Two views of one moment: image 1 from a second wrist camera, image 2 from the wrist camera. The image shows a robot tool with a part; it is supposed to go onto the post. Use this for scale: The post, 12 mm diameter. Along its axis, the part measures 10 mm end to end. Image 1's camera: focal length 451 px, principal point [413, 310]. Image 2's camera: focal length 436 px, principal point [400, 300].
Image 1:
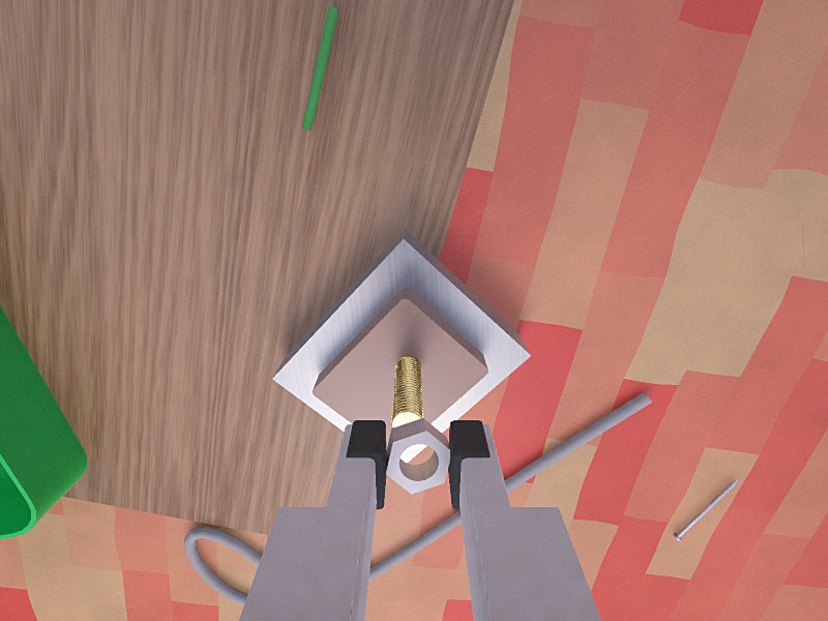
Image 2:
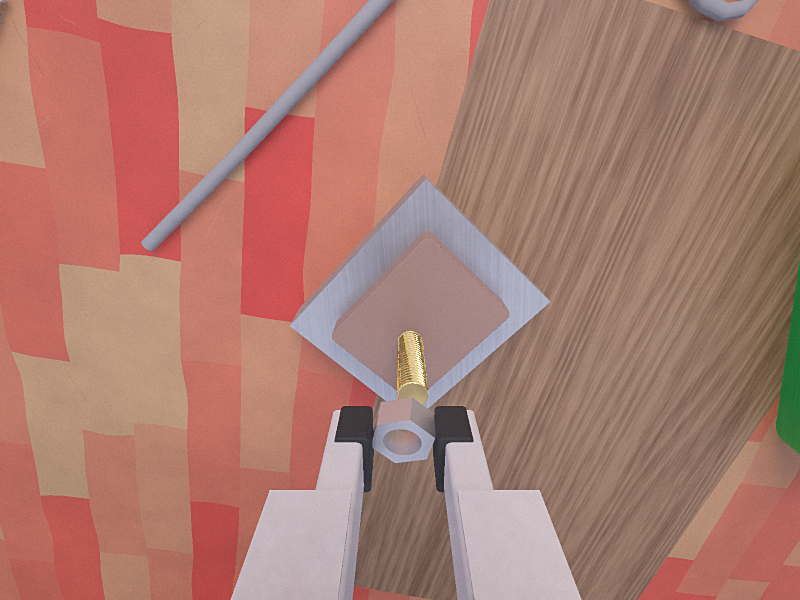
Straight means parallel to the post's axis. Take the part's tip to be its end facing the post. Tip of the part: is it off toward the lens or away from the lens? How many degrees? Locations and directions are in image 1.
Away from the lens, 11.0°
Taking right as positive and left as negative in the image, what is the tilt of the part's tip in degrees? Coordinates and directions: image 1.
-5.4°
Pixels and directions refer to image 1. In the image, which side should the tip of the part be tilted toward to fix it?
Right
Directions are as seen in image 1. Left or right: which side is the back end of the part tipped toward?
Right
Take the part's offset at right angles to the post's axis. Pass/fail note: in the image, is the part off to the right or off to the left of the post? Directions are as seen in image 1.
Off to the right
